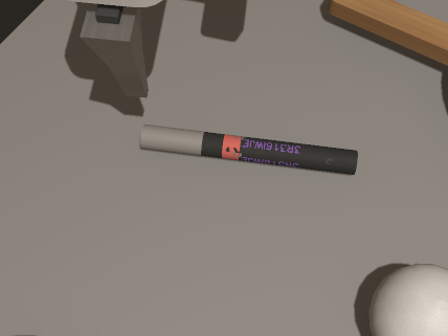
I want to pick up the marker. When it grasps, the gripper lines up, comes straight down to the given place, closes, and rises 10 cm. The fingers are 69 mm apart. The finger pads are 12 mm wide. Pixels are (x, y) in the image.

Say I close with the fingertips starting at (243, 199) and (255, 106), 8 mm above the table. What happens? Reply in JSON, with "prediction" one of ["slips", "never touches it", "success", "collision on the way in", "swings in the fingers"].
{"prediction": "success"}
